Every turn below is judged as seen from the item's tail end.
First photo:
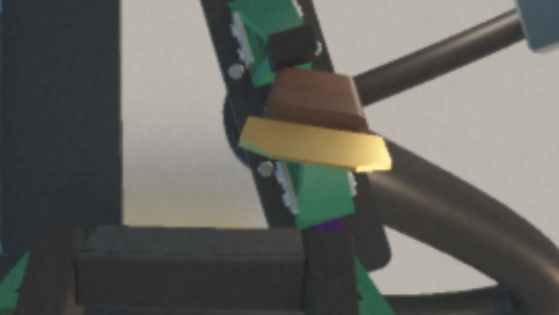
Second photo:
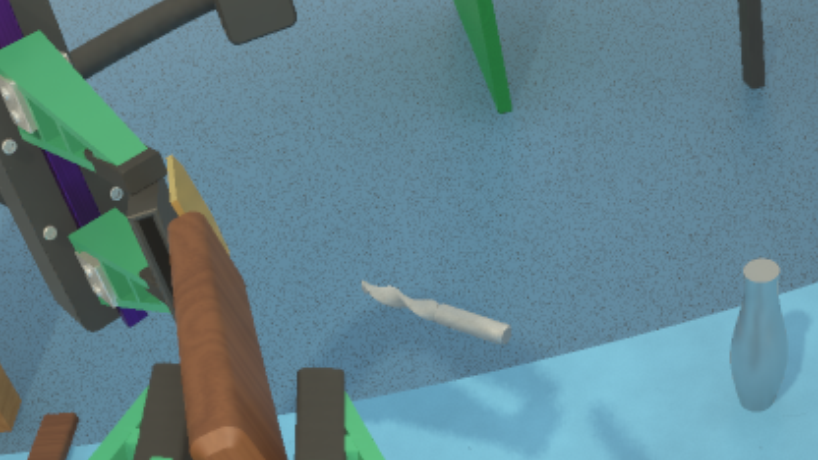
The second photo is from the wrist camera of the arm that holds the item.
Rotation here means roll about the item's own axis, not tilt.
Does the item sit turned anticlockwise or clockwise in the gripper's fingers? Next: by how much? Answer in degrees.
anticlockwise, 27 degrees
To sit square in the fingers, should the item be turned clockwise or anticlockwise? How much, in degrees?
clockwise, 27 degrees
